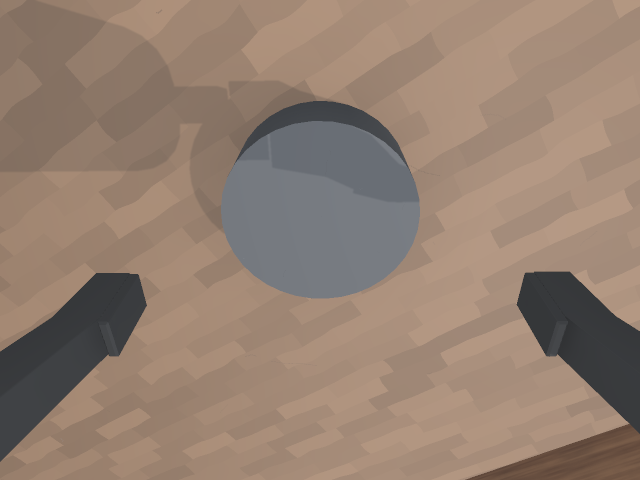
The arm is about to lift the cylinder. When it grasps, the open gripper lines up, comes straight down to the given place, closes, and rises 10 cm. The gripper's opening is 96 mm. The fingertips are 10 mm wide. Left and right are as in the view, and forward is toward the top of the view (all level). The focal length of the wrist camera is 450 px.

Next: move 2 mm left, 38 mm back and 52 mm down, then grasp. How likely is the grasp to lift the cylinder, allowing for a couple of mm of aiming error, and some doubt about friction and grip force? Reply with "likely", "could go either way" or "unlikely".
unlikely
